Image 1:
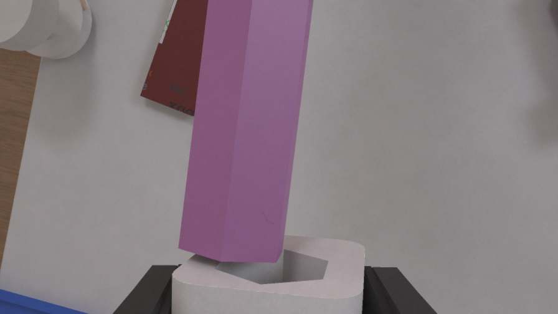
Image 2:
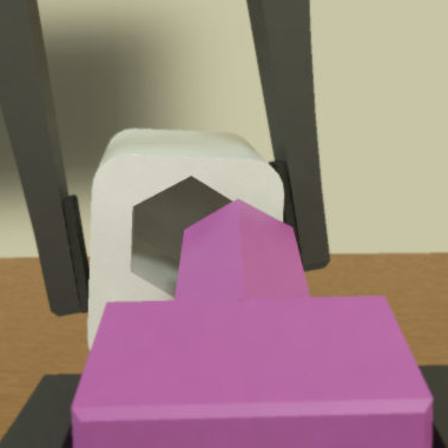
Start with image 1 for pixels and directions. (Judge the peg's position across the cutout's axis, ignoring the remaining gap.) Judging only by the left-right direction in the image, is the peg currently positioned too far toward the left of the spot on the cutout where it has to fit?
Yes

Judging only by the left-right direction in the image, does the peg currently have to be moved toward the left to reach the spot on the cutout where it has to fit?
No

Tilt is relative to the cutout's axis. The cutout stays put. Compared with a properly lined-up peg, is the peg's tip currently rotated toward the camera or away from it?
The tip is rotated 4° toward the camera.

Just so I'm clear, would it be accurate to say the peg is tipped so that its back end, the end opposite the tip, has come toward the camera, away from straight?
No

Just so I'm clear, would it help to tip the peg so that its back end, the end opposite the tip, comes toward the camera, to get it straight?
Yes

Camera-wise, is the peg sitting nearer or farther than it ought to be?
farther

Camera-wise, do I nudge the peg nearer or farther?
nearer

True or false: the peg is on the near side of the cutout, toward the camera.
False

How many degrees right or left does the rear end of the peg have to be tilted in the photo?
5° left.
